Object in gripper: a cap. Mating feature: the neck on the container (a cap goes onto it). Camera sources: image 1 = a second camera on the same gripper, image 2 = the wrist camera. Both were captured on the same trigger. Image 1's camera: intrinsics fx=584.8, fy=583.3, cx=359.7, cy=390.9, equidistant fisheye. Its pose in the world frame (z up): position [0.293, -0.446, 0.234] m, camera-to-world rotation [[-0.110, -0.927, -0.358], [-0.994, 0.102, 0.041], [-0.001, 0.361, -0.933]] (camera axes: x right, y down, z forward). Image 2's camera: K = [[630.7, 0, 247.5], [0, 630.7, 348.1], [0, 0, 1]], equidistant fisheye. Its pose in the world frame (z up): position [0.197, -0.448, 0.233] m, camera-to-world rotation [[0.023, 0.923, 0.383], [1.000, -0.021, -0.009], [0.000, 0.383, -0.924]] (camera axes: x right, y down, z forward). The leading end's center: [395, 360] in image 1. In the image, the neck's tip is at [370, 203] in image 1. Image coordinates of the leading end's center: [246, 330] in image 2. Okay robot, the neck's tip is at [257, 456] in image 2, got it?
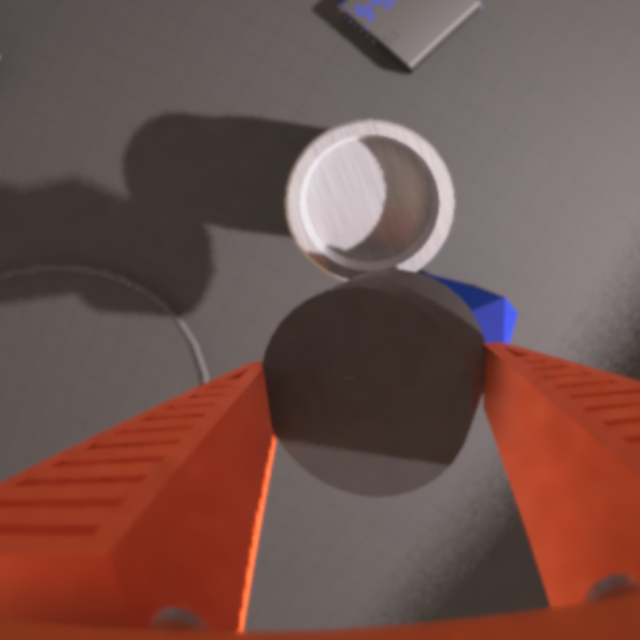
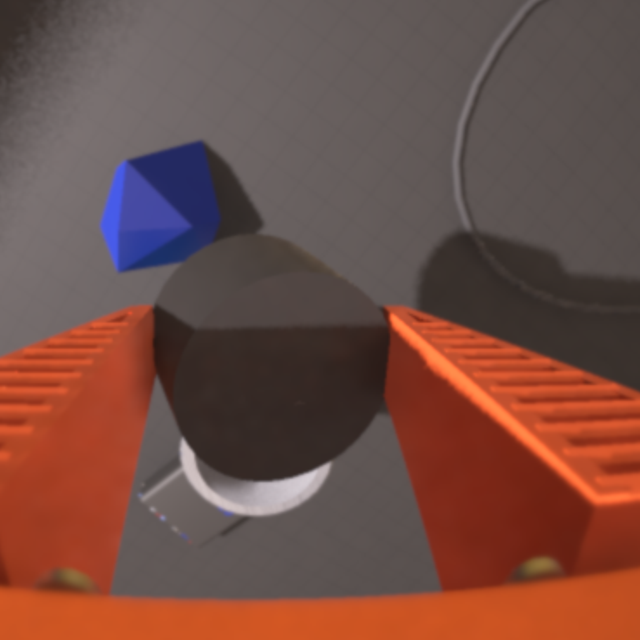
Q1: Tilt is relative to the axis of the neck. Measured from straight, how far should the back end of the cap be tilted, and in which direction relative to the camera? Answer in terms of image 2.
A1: 3°, toward the camera
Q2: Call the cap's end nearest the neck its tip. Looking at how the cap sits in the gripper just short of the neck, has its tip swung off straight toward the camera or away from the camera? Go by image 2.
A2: Its tip has swung 3° toward the camera.
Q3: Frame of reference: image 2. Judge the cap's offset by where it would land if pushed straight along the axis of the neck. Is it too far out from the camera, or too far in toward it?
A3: Too far in toward the camera, 38 mm.
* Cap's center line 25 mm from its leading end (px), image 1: [364, 394]
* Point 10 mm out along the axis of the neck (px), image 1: [370, 205]
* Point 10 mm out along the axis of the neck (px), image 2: [258, 477]
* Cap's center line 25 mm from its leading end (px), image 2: [285, 379]
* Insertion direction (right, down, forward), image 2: [0.00, -0.38, 0.92]
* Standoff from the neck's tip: 0.007 m
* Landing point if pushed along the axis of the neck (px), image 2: [246, 319]
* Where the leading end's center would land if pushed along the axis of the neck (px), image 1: [394, 352]
